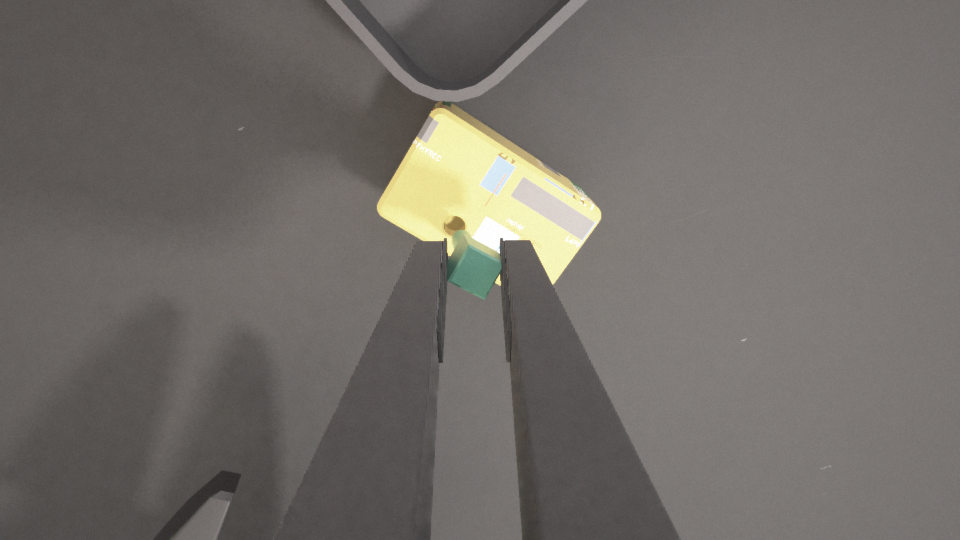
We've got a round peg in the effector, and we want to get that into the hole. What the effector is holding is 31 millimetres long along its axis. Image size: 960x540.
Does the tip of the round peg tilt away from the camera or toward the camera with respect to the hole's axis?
away
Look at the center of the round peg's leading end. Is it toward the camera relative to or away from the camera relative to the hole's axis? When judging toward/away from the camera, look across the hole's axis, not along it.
away
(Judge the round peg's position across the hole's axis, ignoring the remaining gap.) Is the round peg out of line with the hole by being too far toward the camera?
No
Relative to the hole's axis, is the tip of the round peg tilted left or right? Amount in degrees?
left, 7°
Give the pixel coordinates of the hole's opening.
[454, 226]
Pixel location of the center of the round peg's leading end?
[461, 239]
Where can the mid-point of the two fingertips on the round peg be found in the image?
[473, 252]
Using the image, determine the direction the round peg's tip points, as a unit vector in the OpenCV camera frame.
[-0.15, -0.28, 0.95]
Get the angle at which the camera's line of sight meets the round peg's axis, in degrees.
15°
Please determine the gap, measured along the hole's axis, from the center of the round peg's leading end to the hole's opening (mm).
5 mm
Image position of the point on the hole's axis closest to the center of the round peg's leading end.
[454, 232]
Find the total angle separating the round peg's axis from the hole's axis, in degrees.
8°
